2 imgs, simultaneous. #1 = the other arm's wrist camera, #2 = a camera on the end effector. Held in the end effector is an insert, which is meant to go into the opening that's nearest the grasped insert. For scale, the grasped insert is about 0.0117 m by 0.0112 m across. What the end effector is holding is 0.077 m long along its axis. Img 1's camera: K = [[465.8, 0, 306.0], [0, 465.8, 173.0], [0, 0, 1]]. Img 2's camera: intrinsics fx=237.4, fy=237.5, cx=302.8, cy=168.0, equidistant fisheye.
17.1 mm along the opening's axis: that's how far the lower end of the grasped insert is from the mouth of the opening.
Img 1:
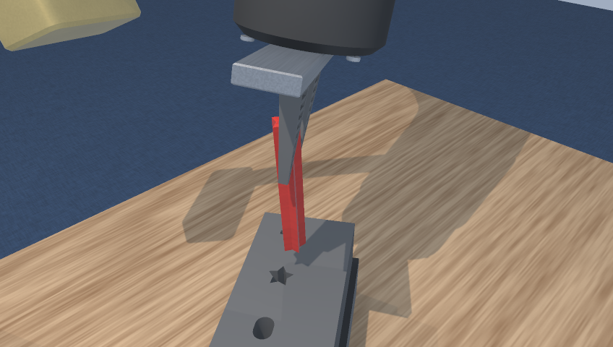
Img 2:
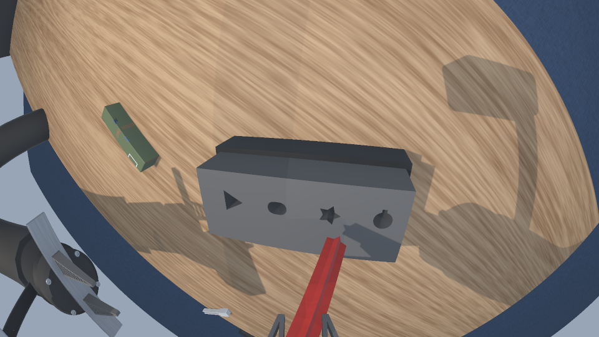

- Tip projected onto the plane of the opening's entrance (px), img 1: (294, 268)
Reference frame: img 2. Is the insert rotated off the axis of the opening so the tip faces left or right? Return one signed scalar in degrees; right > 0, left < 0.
6
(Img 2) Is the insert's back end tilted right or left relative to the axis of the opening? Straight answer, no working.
Left
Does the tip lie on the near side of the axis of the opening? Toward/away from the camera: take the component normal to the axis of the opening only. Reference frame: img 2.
No
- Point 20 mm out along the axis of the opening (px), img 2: (324, 236)
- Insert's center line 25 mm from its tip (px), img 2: (324, 275)
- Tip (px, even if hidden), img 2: (335, 242)
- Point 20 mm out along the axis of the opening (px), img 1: (278, 248)
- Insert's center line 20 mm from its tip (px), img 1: (291, 218)
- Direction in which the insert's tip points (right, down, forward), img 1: [0.03, 0.76, 0.65]
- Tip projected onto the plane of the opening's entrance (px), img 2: (338, 224)
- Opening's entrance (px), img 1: (280, 275)
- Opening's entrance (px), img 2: (329, 215)
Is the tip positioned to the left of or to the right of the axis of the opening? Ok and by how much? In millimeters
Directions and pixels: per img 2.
7 mm right
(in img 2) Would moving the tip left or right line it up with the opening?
Left
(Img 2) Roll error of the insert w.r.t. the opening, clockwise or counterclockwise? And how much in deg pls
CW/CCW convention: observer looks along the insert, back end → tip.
0°
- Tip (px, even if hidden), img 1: (293, 245)
